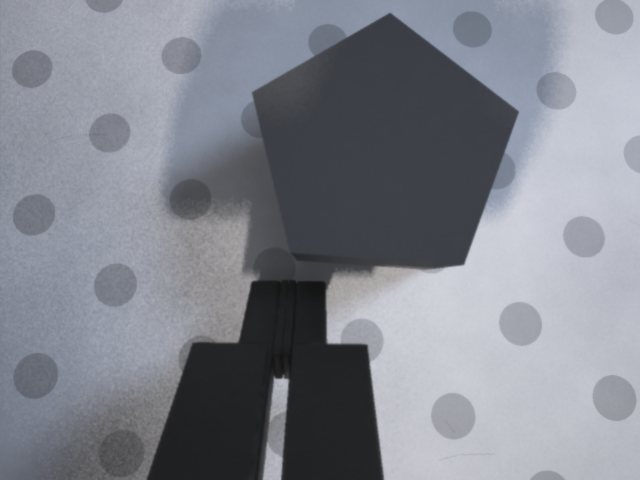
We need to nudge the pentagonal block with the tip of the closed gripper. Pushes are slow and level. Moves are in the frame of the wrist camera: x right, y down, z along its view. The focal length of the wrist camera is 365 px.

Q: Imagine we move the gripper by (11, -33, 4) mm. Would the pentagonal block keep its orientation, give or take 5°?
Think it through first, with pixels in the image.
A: The push goes from (289, 291) to (318, 203).
In the image, it goes mostly up.
The center of mass is at (373, 163). Projected to the push's height, it's at (368, 174).
The push's line passes left of the center of mass.
Pushing up, left of the center of mass, turns it clockwise.
Answer: No
